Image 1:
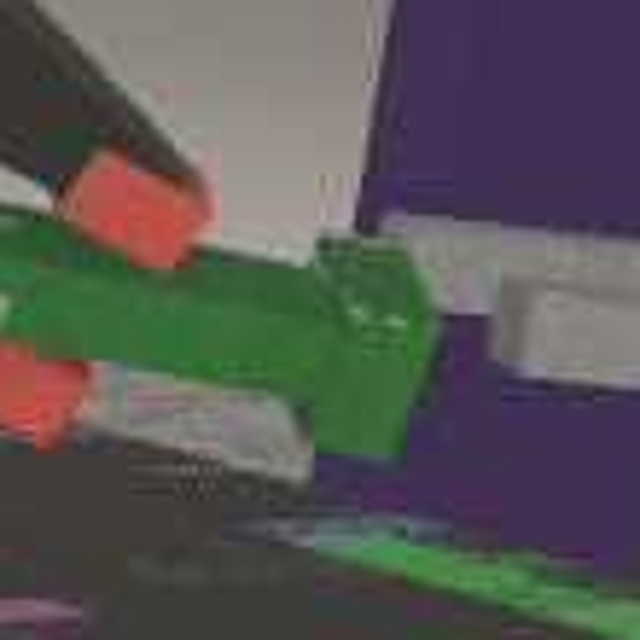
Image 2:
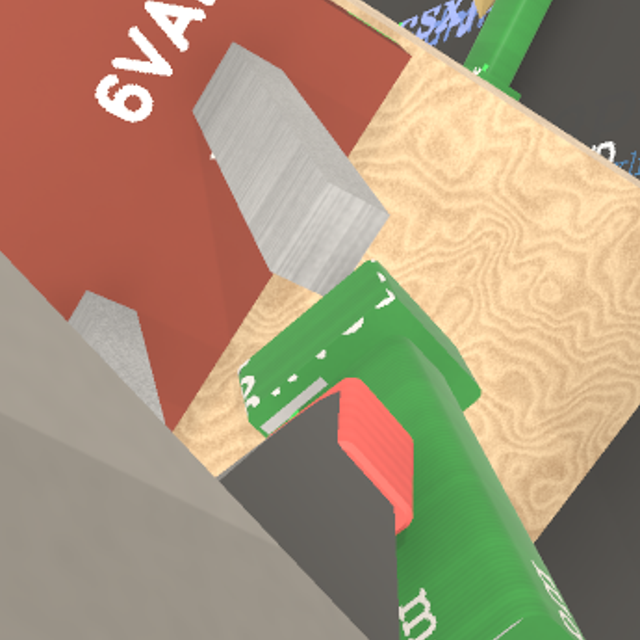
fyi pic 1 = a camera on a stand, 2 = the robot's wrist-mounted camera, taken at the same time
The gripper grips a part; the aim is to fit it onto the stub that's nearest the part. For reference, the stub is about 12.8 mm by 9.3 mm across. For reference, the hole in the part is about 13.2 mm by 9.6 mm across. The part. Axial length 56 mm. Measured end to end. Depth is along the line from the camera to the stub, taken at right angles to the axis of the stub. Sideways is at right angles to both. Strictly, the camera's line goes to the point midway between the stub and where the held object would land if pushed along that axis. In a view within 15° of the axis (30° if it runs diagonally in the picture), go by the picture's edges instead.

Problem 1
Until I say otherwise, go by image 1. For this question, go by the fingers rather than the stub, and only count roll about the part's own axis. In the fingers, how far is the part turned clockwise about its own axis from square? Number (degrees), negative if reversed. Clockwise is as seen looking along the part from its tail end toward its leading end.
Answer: -1
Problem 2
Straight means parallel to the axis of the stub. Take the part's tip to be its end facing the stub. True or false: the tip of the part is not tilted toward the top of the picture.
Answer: True
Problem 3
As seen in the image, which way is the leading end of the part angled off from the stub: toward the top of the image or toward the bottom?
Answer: bottom
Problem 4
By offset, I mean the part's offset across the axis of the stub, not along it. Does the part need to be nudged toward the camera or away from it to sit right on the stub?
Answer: Toward it
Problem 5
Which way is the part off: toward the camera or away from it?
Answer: Away from the camera, 9.9 mm.
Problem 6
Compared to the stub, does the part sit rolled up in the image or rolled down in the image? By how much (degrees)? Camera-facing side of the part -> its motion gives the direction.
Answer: down, 18°
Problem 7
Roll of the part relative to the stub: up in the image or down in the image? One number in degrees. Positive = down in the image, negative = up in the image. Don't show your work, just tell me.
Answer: 18
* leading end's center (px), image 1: [399, 354]
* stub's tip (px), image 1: [510, 324]
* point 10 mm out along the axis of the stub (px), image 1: [424, 315]
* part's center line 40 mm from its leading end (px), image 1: [55, 282]
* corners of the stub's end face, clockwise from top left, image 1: [500, 274], [534, 292], [519, 375], [486, 356]
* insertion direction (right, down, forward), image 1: [0.90, 0.17, 0.41]
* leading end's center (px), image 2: [349, 360]
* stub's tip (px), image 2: [330, 243]
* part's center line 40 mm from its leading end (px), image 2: [436, 576]
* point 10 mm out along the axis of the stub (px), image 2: [353, 280]
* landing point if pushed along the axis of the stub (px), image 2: [329, 323]
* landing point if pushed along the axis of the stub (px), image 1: [477, 362]
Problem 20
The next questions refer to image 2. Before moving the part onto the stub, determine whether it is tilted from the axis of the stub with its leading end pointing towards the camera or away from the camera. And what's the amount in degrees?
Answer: away, 4°
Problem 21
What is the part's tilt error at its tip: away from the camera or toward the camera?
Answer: The tip is off by 4° away from the camera.
